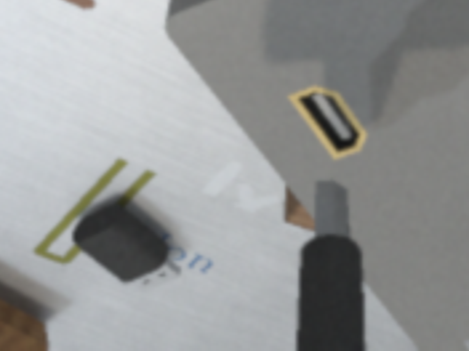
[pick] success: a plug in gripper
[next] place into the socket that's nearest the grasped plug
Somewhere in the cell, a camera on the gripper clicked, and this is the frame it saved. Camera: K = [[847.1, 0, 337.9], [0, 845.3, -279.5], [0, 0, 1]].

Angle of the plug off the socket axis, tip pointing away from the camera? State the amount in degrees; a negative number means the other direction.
-1
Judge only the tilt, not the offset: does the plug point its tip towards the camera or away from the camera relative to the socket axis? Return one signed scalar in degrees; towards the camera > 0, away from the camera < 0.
1
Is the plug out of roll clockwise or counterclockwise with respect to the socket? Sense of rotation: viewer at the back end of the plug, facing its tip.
Clockwise
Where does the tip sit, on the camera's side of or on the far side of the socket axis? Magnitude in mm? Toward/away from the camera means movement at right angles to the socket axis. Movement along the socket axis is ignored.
Far side, 5.6 mm
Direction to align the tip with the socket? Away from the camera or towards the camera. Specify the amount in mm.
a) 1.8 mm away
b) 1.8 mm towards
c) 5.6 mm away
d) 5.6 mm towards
d
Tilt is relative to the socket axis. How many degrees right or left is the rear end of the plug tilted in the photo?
3° left.
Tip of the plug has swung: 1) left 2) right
2
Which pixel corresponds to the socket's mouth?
(332, 120)
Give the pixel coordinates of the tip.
(333, 208)
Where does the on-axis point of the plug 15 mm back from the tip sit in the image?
(332, 319)
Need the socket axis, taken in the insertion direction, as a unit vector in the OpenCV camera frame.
[-0.05, -0.45, 0.89]
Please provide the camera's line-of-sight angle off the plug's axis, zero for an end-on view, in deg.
58°
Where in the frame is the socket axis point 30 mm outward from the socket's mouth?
(342, 330)
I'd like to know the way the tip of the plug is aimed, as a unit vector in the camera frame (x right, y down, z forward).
[0.00, -0.47, 0.88]
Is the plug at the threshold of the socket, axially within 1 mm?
No
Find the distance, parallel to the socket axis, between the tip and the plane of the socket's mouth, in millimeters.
10.5 mm
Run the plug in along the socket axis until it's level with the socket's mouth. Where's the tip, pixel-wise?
(330, 145)
